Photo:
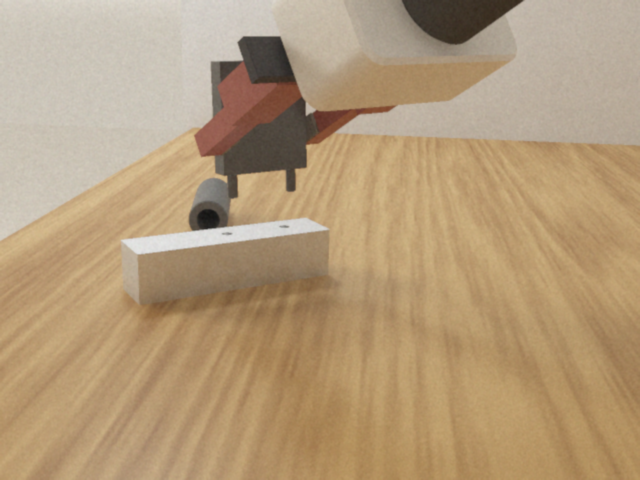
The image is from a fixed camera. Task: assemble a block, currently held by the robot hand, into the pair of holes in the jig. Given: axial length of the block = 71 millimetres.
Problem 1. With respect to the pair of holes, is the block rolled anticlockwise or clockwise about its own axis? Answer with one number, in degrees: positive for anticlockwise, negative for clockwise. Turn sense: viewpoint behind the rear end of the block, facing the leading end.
1
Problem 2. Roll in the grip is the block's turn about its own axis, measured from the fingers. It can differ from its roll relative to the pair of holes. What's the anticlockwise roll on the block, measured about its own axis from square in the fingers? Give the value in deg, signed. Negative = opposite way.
-10
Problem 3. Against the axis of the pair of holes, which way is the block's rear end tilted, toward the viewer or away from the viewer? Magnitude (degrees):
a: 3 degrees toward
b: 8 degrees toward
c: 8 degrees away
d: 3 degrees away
d
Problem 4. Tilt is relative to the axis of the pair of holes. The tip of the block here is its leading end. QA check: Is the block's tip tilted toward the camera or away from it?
The tip is tilted 3° toward the camera.
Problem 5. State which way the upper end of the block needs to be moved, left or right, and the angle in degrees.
Right, 2 degrees
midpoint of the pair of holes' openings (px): (256, 230)
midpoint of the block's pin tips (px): (262, 194)
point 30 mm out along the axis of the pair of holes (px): (256, 176)
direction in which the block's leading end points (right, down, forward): [0.01, 0.97, 0.23]
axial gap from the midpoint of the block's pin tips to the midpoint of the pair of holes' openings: 21.2 mm
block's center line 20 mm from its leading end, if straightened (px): (262, 157)
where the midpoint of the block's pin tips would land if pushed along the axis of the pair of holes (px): (262, 232)
